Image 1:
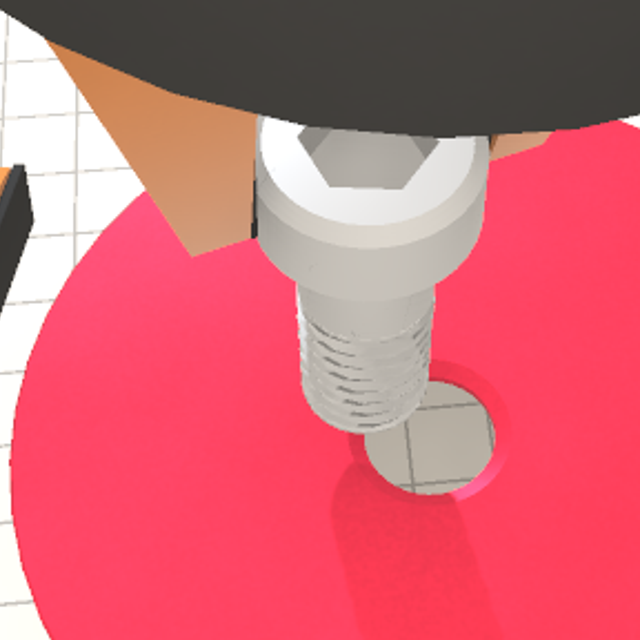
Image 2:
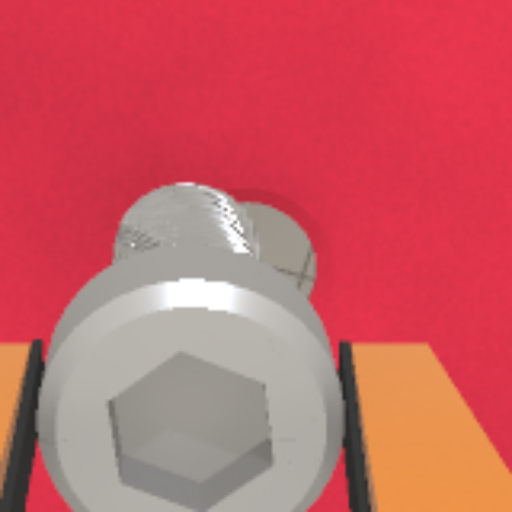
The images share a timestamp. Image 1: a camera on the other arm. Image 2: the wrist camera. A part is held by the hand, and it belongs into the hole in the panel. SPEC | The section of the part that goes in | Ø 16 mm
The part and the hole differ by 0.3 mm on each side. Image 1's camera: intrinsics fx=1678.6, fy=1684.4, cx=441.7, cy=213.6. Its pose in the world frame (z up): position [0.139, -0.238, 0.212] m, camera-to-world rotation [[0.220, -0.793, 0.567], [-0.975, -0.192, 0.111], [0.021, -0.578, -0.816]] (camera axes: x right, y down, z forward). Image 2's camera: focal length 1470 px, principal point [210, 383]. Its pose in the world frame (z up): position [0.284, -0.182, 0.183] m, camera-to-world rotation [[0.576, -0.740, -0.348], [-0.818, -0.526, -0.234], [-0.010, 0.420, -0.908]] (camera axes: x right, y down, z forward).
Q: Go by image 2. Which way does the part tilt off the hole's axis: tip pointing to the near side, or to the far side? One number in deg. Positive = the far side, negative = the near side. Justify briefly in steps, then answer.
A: If it were straight, the part would be seen about 20° from end-on
It's seen about 18° from end-on
Its back end leans 20 - 18 = 2° to the near side, so its tip points to the far side
Answer: 2

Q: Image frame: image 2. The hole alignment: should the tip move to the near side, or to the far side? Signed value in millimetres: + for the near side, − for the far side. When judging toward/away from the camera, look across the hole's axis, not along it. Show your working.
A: Image 2: tip at [185, 250], hole at [244, 274]
Image 1: tip at [364, 380], hole at [429, 430]
Let g be the gap along the axis, d the offset away from image 2's camera, and s the offset to the right in image 2
s ≈ -6.6 mm
In image 2 it looks -2.8 mm out along the axis: 0.35 g + 0.93 d + 0.05 s = -2.8
In image 1 it looks 5.7 mm out along the axis: 0.47 g - 0.81 d + 0.34 s = 5.7
Solving: g = 7.5 mm, d = -5.5 mm
Answer: -5.5

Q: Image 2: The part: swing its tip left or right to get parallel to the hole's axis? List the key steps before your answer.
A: Tip at [185, 250]
30 mm back along its center line: [189, 356]
If it were straight, that would be at [177, 363]
The difference has a component of 11.6 px right
At about 11.17 px/mm, that's 11.6 / 11.17 = 1.0 mm
Its back end leans asin(1.0 / 30) = 2° that way, so its tip points left
Answer: Right

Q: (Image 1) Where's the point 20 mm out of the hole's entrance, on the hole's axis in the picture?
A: [432, 348]

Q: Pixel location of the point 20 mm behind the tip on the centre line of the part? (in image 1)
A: [366, 287]

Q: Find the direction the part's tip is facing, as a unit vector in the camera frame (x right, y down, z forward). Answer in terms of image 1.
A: [-0.04, 0.61, 0.79]

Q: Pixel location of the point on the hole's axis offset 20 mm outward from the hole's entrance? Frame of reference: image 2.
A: [246, 343]

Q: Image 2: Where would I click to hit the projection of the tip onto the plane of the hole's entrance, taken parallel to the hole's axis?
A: [187, 228]

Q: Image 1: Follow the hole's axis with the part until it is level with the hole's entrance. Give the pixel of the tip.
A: [365, 410]
